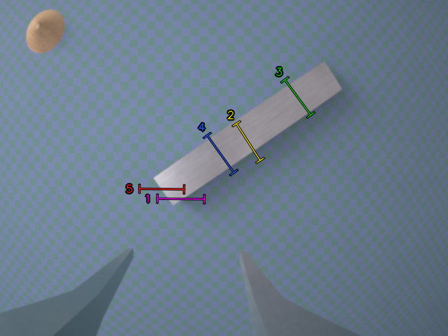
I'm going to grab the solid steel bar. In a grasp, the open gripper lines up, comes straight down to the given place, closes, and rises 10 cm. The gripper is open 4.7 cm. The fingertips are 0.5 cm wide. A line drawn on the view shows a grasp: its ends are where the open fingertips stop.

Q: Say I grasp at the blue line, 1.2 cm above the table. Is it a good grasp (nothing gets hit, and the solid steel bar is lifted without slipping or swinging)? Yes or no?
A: No
